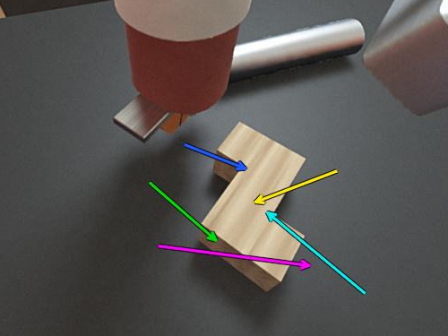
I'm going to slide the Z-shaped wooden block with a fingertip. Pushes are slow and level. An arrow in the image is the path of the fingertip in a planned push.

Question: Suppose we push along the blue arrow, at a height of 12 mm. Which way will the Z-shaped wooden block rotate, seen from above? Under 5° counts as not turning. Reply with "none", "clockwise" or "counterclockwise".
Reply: clockwise
